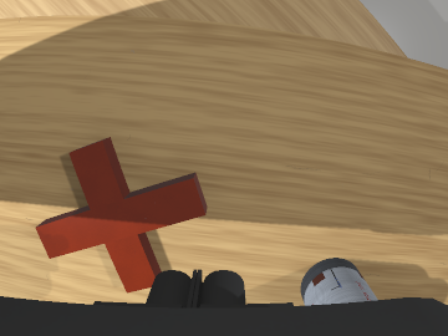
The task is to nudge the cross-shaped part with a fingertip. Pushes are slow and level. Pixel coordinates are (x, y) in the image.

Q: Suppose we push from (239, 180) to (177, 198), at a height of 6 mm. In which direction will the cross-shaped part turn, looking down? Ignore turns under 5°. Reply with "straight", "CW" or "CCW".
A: straight
